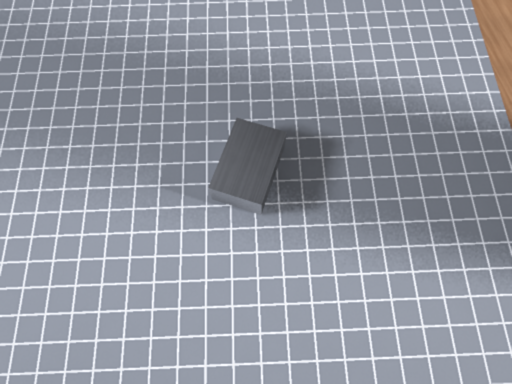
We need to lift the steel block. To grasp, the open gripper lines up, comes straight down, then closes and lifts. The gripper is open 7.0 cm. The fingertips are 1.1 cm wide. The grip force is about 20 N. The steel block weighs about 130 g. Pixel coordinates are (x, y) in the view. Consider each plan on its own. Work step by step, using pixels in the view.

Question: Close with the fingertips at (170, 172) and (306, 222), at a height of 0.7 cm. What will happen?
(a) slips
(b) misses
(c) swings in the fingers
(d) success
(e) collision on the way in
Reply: Way in: clear.
The fingers overlap it by 0.9 cm from their tips.
Width at the pads: 2.5 cm
Once gripped, the pads press on it head-on.
Weight: about 130 g
Center of mass: (248, 166), 1.7 cm horizontally from the middle of where it's gripped
The pads can hold that.
Answer: d

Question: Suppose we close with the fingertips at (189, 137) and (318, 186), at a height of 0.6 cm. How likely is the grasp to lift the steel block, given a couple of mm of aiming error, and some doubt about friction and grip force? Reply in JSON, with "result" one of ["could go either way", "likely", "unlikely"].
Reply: Way in: clear.
The fingers overlap it by 1.0 cm from their tips.
Width at the pads: 2.6 cm
Once gripped, the pads press on it head-on.
Weight: about 130 g
Center of mass: (248, 166), 0.4 cm horizontally from the middle of where it's gripped
The pads can hold that.
Answer: {"result": "likely"}

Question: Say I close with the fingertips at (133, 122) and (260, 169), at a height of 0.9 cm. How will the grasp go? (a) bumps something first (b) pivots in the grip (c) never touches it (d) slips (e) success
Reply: Way in: a finger hits the steel block at (267, 155).
Answer: a

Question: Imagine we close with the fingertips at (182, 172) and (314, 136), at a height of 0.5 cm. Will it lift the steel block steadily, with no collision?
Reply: Way in: clear.
The fingers overlap it by 1.1 cm from their tips.
Width at the pads: 3.5 cm
Once gripped, the pads press on it about 5° from head-on.
Weight: about 130 g
Center of mass: (248, 166), 0.9 cm horizontally from the middle of where it's gripped
The pads can hold that.
Answer: Yes.

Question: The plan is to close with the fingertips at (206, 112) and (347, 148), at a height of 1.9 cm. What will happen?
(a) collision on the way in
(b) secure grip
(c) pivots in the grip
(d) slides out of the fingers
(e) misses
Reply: Way in: clear.
Between the pads: nothing. They close 0.3 cm short of it.
Answer: e
